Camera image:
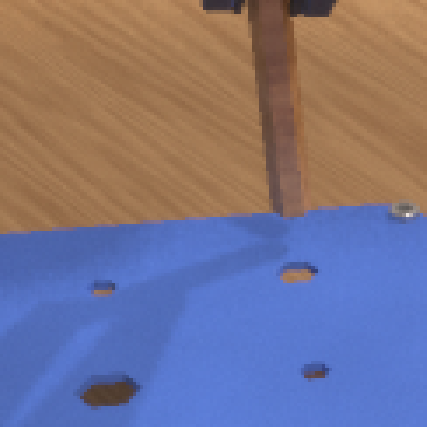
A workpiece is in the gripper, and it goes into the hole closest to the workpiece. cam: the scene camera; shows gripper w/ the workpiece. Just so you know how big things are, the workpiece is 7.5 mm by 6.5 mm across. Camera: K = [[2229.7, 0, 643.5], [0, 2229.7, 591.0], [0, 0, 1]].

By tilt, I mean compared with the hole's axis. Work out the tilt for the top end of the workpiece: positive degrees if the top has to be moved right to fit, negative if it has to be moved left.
+2°

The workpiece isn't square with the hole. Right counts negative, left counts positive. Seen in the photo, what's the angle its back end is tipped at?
2°

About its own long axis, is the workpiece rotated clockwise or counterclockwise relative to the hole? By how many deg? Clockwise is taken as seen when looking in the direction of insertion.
Can't tell exactly from this view: somewhere between 4° clockwise and 35° counterclockwise. A closer look or another angle would help.

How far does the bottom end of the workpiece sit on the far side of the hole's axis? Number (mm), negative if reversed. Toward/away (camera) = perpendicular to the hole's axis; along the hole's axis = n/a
10.5

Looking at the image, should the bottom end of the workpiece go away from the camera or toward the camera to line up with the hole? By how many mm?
toward, 10.5 mm

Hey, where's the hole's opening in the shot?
[296, 271]

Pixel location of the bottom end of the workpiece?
[292, 210]

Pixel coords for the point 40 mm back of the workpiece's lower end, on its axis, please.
[269, 8]

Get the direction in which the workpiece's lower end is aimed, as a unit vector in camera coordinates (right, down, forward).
[-0.01, 0.75, 0.66]

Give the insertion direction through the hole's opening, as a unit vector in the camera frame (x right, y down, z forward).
[-0.03, 0.77, 0.63]

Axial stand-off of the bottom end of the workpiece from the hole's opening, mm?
6.8 mm

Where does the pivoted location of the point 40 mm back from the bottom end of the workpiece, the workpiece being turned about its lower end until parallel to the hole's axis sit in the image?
[276, 4]

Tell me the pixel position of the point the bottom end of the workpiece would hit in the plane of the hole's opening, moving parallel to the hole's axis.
[294, 242]
